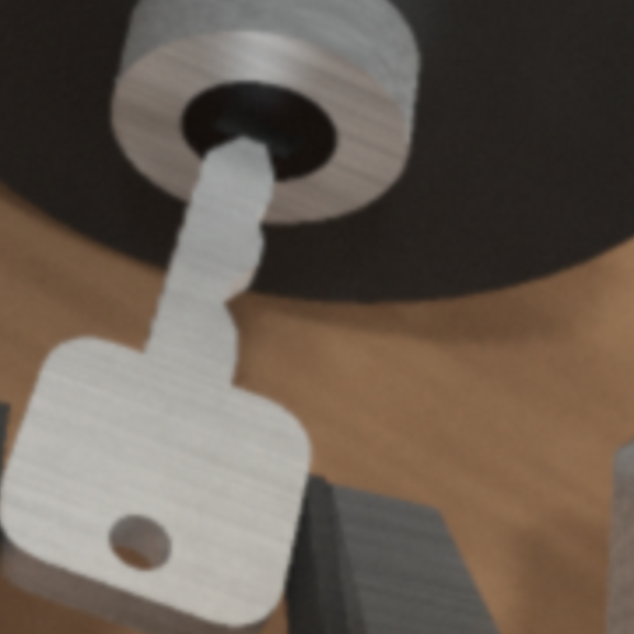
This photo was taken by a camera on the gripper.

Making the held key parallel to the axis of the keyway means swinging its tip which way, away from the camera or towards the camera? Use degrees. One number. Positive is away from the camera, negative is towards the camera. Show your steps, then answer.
If it were straight, the held key would be seen about 52° from end-on
It's seen about 41° from end-on
Its rear end leans 52 - 41 = 11° towards the camera, so its tip points away from the camera
Answer: -11
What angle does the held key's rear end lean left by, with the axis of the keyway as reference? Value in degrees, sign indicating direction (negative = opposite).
4
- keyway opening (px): [258, 132]
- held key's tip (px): [248, 153]
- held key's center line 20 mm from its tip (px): [195, 338]
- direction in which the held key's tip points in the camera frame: [0.22, -0.69, 0.70]
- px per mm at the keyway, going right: 13.1
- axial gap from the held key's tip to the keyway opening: 2.4 mm
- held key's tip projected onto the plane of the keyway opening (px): [253, 128]
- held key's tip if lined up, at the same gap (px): [254, 157]
